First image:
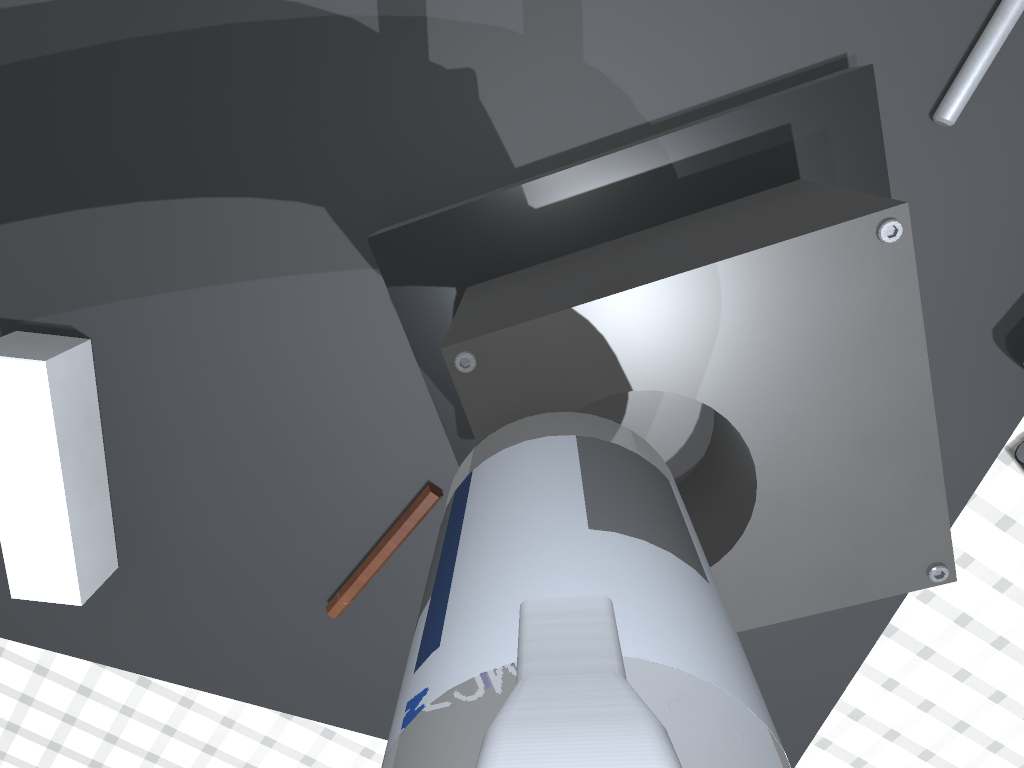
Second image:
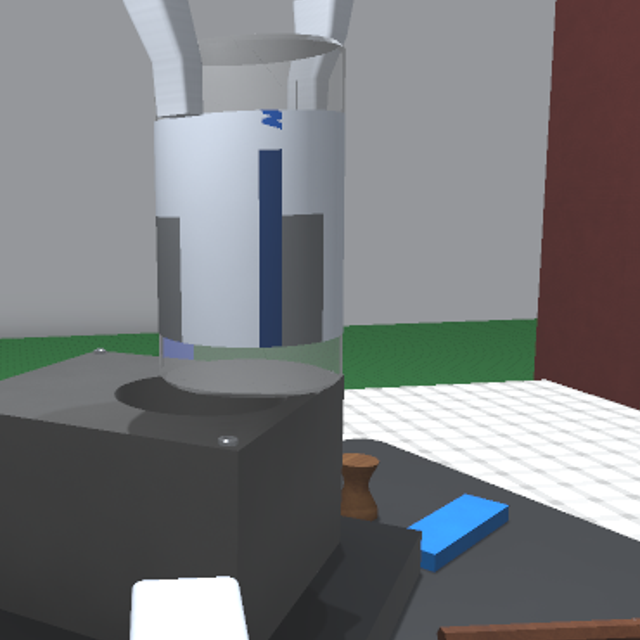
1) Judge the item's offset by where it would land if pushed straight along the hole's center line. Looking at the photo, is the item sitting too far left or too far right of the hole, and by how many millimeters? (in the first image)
Too far left, 23.3 mm
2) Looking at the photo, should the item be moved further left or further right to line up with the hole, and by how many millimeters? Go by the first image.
Further right, 23.3 mm
